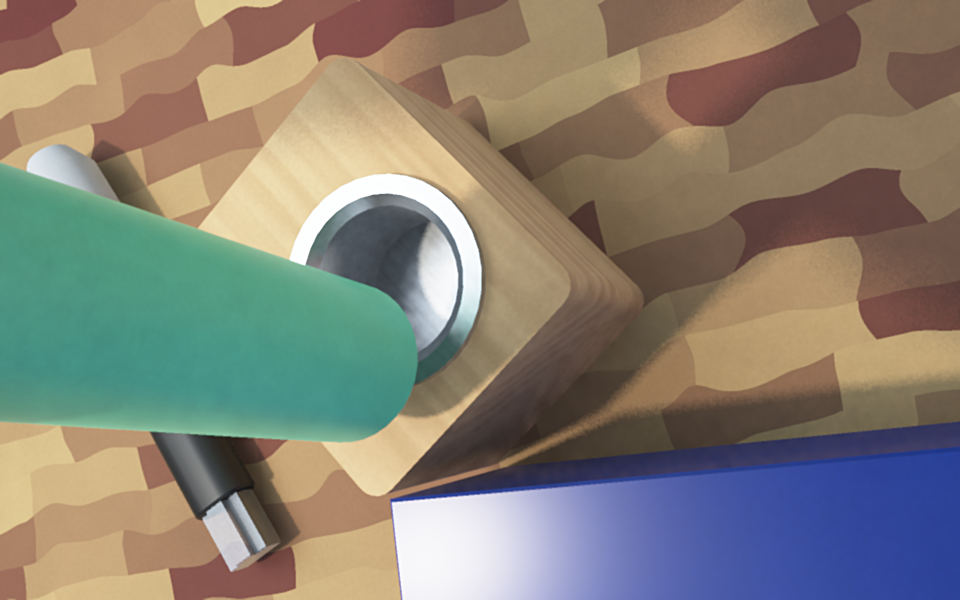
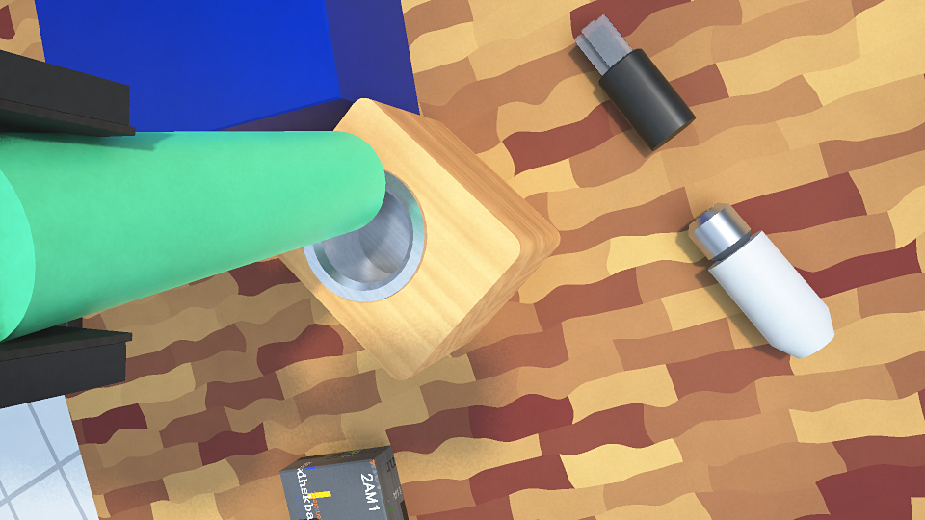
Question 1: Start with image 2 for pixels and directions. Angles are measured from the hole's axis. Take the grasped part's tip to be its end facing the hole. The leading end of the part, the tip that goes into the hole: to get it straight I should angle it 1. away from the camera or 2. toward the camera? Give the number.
2
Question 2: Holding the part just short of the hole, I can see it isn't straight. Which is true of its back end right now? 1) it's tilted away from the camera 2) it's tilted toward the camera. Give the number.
2
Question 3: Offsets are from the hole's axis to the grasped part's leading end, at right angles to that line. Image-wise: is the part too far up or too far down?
Too far up
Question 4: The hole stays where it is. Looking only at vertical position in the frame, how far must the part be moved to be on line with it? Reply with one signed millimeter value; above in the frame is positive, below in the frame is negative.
-14 mm
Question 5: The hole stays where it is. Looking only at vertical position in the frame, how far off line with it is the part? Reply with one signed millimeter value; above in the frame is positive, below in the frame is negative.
+14 mm
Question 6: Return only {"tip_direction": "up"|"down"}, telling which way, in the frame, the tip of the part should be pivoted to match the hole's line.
{"tip_direction": "down"}
